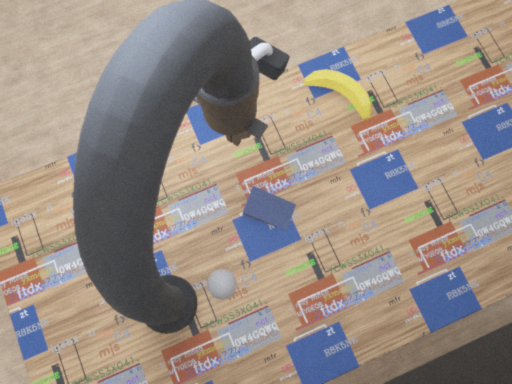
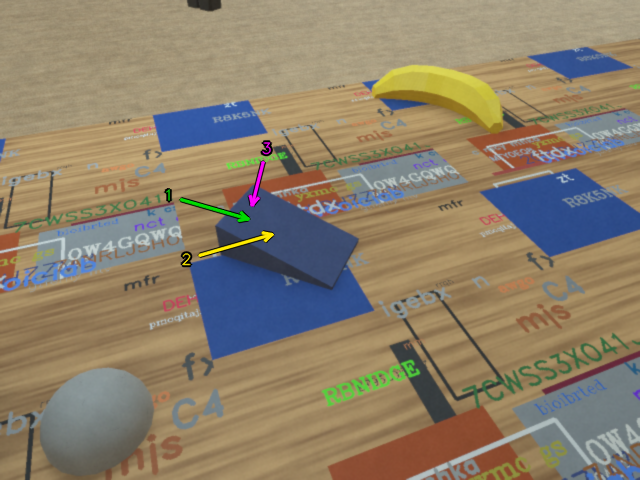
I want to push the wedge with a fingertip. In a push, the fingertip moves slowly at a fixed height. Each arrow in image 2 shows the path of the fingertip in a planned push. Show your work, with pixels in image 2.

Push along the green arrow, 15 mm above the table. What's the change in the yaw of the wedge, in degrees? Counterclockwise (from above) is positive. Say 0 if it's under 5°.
Center of mass: (276, 234)
Path: (181, 199) to (247, 218)
The line of the push goes through the center of mass.
That leaves almost no lever to turn it.
Answer: 0
